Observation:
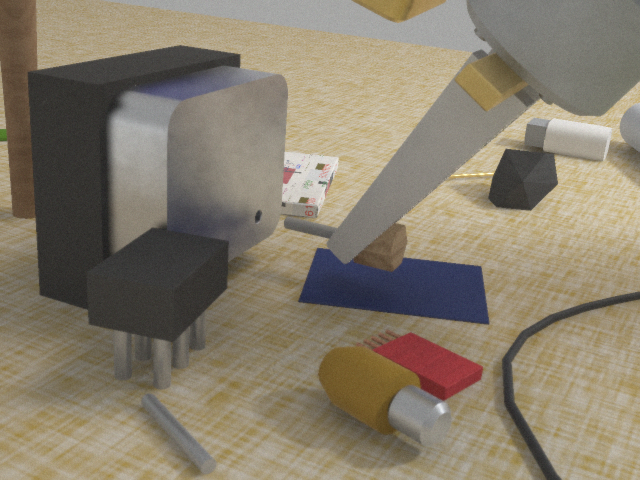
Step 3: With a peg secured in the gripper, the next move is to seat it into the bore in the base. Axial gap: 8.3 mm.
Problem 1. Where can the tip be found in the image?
(286, 222)
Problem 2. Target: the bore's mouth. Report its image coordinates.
(258, 216)
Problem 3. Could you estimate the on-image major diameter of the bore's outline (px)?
13
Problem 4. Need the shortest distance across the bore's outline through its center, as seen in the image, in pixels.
6
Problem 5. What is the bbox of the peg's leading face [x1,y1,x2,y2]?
[283, 216, 288, 228]
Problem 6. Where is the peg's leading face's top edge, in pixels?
(287, 216)
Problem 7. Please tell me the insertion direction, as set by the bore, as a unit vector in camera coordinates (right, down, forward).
[-0.90, -0.21, 0.38]
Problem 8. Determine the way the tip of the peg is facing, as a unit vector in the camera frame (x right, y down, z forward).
[-0.90, -0.21, 0.38]
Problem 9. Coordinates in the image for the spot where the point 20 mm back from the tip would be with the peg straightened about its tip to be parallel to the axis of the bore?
(335, 233)
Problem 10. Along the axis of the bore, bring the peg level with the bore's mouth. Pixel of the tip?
(266, 217)
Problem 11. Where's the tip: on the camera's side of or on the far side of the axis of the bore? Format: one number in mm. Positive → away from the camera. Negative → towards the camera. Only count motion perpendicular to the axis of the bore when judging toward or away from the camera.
6.5
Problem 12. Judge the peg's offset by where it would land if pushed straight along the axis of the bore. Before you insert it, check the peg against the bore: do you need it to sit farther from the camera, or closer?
Closer
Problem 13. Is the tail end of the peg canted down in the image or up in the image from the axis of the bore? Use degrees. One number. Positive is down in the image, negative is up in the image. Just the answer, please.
0
